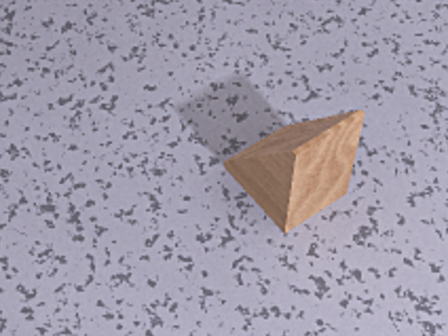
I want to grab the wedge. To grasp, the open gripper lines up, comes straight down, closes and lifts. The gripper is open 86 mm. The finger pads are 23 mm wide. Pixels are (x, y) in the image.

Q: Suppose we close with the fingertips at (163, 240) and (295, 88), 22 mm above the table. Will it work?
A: No.
